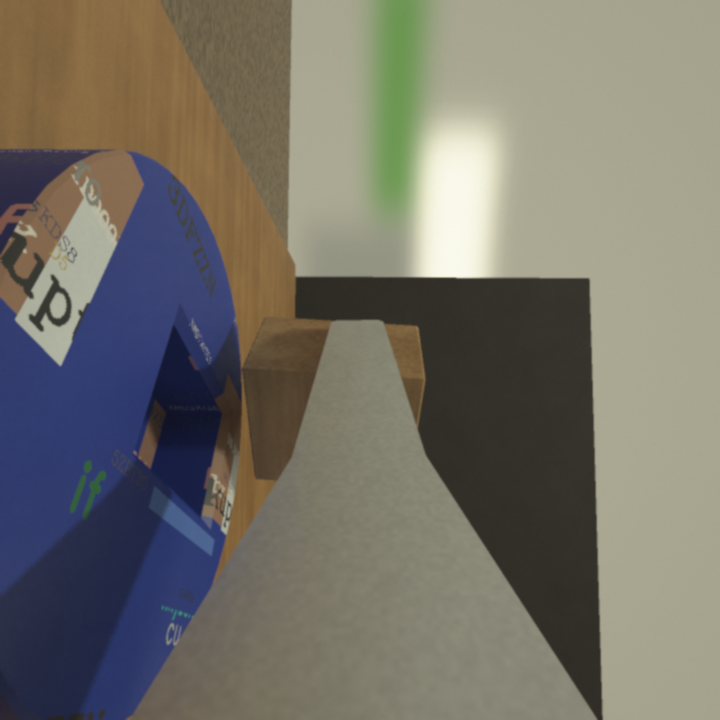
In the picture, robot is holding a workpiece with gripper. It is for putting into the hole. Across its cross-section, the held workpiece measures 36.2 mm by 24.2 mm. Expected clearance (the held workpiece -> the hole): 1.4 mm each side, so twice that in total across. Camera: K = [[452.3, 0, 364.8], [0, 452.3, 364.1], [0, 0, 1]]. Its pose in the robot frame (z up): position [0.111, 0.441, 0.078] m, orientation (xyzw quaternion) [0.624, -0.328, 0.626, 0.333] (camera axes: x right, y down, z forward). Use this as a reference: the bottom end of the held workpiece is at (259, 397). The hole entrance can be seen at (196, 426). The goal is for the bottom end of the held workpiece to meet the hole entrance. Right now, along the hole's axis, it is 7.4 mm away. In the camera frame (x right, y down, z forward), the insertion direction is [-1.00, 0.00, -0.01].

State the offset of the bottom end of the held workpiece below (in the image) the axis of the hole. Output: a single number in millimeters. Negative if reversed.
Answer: -6.8
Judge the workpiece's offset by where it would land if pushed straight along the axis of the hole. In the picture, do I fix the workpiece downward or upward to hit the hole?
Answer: Fix it downward in the picture.
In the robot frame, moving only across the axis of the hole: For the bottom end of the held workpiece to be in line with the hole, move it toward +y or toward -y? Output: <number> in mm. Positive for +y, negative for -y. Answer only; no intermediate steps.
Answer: 18.7
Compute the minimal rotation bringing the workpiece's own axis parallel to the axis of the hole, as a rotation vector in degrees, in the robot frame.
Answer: [-2, 3, 0]
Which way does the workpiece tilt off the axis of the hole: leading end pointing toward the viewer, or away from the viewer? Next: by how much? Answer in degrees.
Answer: 0°
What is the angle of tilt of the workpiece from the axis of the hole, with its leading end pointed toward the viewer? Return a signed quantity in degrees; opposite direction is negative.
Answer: 0
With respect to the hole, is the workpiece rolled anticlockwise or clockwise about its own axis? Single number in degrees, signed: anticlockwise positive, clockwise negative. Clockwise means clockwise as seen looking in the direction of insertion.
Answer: -22
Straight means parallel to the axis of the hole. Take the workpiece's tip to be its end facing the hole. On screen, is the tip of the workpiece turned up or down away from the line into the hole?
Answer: up
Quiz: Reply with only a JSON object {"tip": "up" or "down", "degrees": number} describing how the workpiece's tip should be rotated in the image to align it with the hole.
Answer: {"tip": "down", "degrees": 3}
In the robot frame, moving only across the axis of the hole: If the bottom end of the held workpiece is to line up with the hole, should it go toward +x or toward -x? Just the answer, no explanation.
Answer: -x
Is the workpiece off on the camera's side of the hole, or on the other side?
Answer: the other side
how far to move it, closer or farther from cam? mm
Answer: closer, 24.9 mm
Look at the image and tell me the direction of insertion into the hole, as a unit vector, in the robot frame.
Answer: [0.00, 0.00, -1.00]
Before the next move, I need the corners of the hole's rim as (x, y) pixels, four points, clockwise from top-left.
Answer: (180, 317), (229, 413), (209, 518), (141, 448)
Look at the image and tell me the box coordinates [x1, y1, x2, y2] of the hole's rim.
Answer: [141, 317, 229, 518]
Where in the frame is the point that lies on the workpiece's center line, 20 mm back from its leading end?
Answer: (334, 402)
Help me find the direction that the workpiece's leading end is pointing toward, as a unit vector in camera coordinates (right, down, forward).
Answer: [-1.00, -0.06, -0.01]
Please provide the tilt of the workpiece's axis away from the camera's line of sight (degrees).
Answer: 78°
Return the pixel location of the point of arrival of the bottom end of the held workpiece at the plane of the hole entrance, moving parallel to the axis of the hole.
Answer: (231, 397)
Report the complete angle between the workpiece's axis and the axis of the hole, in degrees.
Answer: 3°
